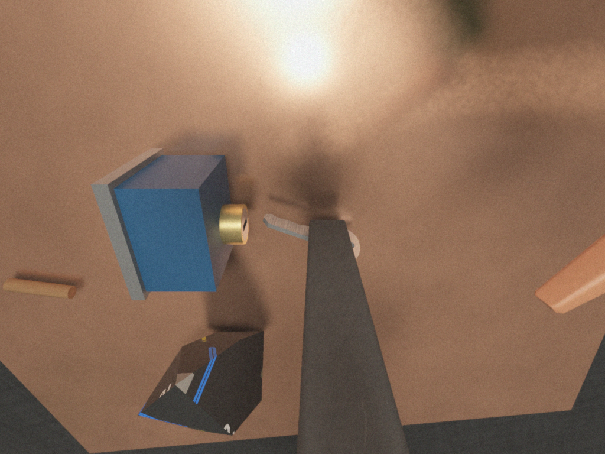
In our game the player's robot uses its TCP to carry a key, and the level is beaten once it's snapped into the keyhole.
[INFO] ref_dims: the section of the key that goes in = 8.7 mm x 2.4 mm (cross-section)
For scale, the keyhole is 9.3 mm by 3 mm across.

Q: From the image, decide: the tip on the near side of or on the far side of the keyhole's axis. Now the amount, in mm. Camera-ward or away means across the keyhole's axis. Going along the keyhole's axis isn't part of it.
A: Unclear from this view: somewhere between 3 mm to the far side and 13 mm to the far side. I'd look again from closer, or from another side.
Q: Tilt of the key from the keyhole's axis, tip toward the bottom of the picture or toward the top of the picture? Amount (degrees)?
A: up, 19°
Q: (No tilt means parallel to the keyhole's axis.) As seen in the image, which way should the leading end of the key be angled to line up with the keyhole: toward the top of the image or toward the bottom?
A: bottom
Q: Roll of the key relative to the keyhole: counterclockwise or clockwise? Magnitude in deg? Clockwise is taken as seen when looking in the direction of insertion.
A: counterclockwise, 10°
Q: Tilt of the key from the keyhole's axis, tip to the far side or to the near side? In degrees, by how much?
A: near side, 6°
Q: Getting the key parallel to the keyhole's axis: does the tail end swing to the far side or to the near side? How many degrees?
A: near side, 6°
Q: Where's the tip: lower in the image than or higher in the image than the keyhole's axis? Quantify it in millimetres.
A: higher, 3 mm
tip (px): (263, 217)
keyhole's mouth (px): (245, 224)
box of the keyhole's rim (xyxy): [242, 216, 246, 232]
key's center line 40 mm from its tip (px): (343, 244)
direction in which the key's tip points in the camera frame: [-0.94, -0.33, -0.10]
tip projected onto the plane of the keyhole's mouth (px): (246, 217)
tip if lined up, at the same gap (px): (262, 224)
